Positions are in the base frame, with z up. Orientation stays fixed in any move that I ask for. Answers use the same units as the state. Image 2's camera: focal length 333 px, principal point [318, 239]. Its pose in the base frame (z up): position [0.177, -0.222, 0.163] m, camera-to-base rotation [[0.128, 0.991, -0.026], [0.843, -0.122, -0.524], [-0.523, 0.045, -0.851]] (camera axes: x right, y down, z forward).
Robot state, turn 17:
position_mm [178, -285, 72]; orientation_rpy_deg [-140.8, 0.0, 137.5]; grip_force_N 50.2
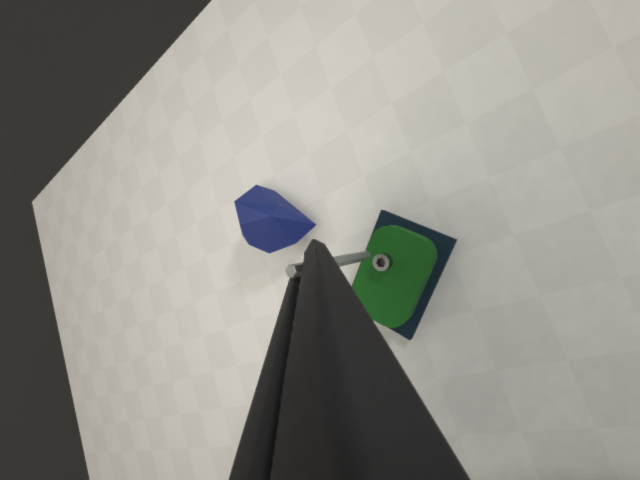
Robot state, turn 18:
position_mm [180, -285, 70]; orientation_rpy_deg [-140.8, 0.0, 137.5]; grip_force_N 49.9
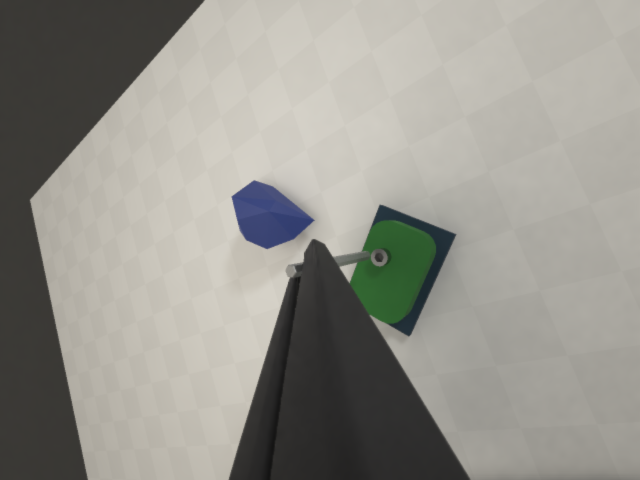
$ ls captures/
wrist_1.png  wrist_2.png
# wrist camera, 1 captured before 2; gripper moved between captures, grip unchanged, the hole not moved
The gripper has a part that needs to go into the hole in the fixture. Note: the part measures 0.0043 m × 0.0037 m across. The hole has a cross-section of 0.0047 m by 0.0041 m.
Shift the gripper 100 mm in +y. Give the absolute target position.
[180, -185, 70]
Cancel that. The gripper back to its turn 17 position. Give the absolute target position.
[178, -285, 72]
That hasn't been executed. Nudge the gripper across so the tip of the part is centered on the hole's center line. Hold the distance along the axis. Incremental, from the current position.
[2, 3, 0]
